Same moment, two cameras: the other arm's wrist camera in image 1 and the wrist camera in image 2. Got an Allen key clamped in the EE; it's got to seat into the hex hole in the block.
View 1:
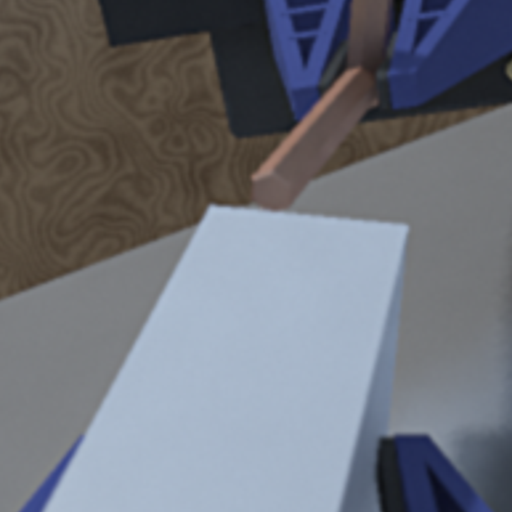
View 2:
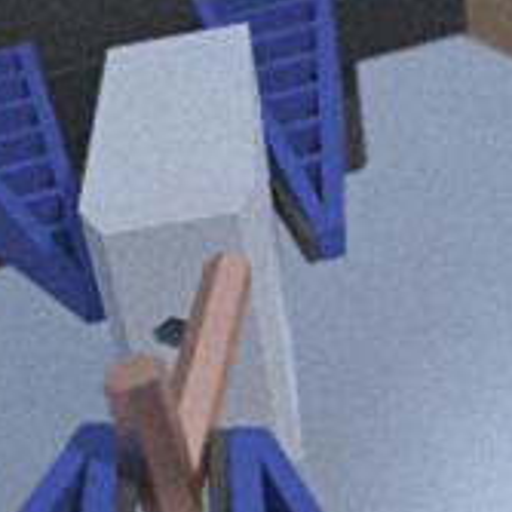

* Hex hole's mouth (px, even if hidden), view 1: [325, 348]
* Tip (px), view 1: [269, 193]
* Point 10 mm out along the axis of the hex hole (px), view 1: [339, 301]
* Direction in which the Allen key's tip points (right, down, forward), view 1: [-0.37, 0.60, -0.71]
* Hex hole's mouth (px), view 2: [176, 338]
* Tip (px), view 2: [229, 269]
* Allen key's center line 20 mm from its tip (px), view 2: [199, 381]
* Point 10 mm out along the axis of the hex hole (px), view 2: [174, 386]
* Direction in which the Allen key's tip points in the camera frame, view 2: [0.18, -0.65, 0.74]
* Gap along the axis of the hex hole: 9.5 mm
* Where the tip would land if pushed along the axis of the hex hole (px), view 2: [228, 227]
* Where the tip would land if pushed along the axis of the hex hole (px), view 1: [250, 234]
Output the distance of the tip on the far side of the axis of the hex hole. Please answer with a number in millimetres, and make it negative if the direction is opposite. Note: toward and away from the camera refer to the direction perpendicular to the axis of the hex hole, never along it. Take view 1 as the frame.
-10.0
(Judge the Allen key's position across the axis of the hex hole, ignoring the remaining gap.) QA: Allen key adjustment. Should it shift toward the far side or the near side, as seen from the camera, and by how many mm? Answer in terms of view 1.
Far side, 10.0 mm
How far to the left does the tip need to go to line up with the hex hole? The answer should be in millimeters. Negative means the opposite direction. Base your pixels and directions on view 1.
-11.7
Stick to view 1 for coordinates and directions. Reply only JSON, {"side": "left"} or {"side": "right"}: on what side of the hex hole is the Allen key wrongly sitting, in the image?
{"side": "left"}
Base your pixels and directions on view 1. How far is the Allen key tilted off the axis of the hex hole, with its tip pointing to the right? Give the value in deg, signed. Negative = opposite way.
-8.3
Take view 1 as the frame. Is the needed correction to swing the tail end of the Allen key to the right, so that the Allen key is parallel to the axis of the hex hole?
No
